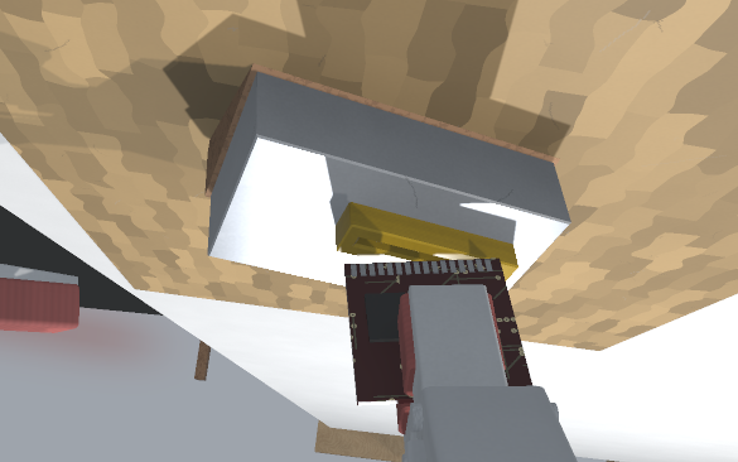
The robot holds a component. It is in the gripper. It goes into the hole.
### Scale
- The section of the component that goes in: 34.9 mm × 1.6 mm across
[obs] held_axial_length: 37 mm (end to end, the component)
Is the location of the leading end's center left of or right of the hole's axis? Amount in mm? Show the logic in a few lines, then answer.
Leading end at (421, 262), hole at (429, 259)
Gap along the axis ≈ 1.4 mm
Pushed straight in, it lands at (421, 258)
Its miss has a component of 8.3 px left
Scale that way ≈ 4.48 px/mm
Offset = 8.3 / 4.48 = 1.9 mm
Final answer: Left, 1.9 mm
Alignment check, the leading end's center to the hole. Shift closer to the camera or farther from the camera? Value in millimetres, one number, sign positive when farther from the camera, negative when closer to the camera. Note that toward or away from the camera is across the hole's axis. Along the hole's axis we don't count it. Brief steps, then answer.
Leading end at (421, 262), hole at (429, 259)
Gap along the axis ≈ 1.4 mm
Pushed straight in, it lands at (421, 258)
Its miss has a component of 3.2 px closer to the camera
Scale that way ≈ 2.87 px/mm
Offset = 3.2 / 2.87 = 1.1 mm
Final answer: 1.1
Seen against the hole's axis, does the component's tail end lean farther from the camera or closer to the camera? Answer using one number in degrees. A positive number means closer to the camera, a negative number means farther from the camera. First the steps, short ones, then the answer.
If it were straight, the component would be seen about 50° from end-on
It's seen about 48° from end-on
Its tail end leans 50 - 48 = 2° closer to the camera, so its leading end points farther from the camera
Final answer: 2
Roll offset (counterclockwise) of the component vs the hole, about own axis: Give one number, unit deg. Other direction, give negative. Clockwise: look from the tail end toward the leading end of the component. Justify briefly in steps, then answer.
Across its leading end, its midline runs from (344, 265) to (498, 259)
Matched to the hole, that would run from (350, 245) to (488, 279)
So it's rolled about 21° counterclockwise
Final answer: 21
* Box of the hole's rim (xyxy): [356, 239, 498, 278]
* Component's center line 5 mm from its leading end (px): (424, 279)
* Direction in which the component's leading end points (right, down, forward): [-0.06, -0.80, 0.60]
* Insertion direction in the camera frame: [-0.04, -0.83, 0.56]
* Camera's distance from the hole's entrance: 17.7 cm
